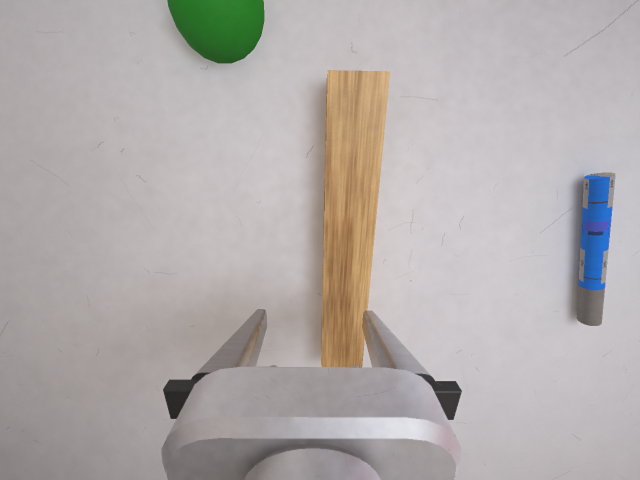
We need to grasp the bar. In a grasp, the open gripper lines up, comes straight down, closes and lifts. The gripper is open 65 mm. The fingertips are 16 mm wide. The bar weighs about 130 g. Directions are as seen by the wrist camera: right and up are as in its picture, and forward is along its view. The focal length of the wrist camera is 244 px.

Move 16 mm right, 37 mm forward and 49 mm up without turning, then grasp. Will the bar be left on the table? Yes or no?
No
